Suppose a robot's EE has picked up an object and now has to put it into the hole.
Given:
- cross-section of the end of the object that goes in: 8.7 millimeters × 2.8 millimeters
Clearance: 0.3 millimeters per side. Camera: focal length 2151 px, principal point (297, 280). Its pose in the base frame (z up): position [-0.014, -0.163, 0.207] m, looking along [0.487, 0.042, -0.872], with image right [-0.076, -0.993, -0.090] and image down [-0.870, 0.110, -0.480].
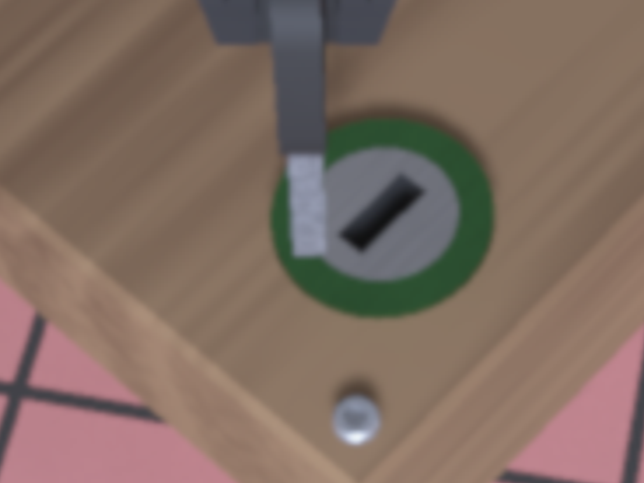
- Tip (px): (310, 236)
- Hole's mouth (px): (381, 213)
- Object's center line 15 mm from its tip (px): (305, 129)
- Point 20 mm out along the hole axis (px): (369, 98)
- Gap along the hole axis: 9.4 mm
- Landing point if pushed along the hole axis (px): (318, 286)
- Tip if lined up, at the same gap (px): (376, 161)
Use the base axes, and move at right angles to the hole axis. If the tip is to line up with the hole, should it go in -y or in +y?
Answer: -y
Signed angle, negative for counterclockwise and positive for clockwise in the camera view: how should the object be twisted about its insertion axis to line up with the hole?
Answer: 44°
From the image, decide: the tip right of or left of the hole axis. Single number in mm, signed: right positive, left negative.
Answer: -6.9
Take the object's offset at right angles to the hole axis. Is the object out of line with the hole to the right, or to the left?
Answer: left
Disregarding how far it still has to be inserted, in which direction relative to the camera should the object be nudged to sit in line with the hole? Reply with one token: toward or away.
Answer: away
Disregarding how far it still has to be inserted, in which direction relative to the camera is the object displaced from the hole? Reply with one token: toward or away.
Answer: toward
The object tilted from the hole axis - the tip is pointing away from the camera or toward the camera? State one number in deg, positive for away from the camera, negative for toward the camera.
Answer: -7
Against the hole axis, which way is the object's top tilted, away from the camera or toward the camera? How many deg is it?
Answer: Away, 7°
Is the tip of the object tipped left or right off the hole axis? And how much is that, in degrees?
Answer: Left, 4°
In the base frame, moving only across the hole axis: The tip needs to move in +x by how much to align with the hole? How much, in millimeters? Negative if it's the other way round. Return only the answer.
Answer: 7.2
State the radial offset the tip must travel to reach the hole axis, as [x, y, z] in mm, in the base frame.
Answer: [7.2, -6.7, 0.0]
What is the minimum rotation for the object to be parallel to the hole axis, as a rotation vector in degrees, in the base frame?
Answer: [-4, -8, 0]
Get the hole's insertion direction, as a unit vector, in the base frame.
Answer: [0.00, 0.00, -1.00]
